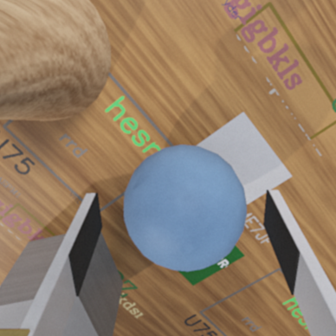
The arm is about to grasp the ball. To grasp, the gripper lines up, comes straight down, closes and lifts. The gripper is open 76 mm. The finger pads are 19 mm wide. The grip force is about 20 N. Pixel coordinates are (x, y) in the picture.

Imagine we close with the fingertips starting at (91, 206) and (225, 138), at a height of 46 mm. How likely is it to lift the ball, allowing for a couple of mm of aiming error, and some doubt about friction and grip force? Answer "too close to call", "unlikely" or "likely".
too close to call
